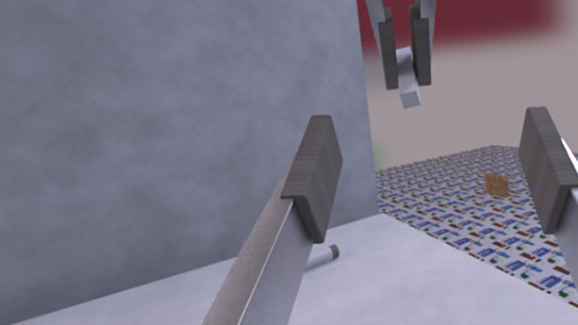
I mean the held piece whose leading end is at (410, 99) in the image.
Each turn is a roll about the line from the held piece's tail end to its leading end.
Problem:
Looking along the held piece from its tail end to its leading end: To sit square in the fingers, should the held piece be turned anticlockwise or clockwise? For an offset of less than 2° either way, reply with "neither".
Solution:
Anticlockwise

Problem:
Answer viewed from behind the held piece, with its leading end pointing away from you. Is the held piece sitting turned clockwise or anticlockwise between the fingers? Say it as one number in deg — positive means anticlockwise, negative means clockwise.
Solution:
-10

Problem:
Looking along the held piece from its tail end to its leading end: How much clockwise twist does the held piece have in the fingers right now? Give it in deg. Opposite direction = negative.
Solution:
10
